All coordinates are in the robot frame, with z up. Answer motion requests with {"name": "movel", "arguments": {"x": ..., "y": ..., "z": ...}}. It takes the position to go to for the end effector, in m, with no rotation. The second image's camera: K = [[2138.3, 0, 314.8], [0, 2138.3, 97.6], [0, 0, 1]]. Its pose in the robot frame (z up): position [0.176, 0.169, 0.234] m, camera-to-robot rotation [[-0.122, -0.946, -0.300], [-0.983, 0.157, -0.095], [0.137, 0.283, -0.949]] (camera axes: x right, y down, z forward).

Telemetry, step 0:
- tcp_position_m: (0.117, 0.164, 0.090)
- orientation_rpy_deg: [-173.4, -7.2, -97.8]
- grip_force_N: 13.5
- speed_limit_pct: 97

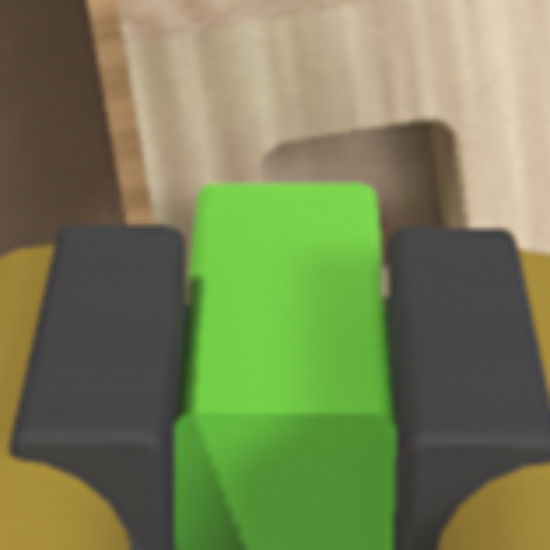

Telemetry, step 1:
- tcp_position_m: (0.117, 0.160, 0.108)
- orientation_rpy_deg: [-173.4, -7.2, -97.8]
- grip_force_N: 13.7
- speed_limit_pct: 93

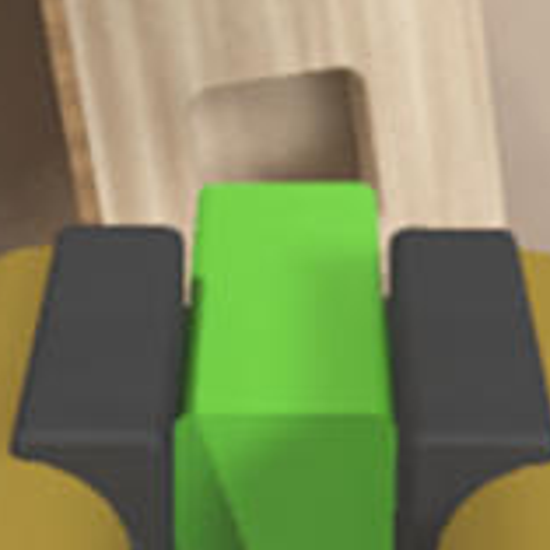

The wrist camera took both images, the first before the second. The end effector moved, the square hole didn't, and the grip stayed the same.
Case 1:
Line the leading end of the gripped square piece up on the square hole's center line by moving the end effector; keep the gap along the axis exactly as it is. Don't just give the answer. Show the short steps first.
Now at (0.117, 0.160, 0.108)
Move by (-0.001, -0.003, 0.000)
x: 0.117 - 0.001 = 0.116
y: 0.160 - 0.003 = 0.157
z: 0.108 + 0.000 = 0.108
So: {"name": "movel", "arguments": {"x": 0.116, "y": 0.157, "z": 0.108}}

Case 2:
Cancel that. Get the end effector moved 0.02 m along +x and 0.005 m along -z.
{"name": "movel", "arguments": {"x": 0.137, "y": 0.160, "z": 0.103}}
